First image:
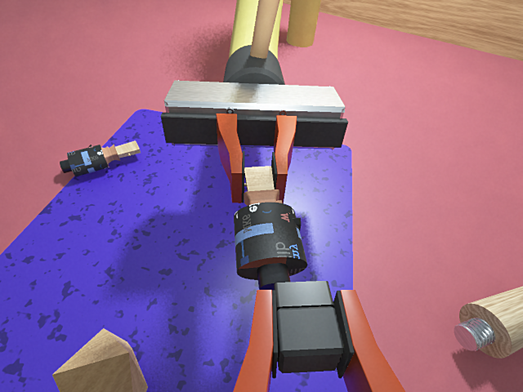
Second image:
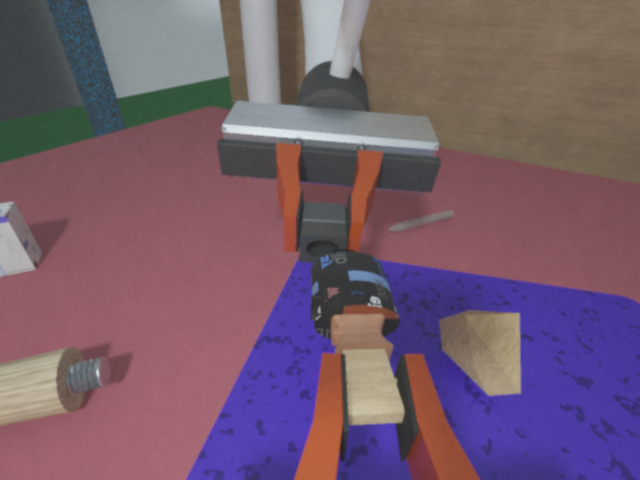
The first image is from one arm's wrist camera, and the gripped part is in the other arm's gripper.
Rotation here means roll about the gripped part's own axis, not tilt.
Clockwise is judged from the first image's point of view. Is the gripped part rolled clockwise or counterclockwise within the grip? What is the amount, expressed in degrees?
counterclockwise, 2°

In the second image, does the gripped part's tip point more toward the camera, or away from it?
away
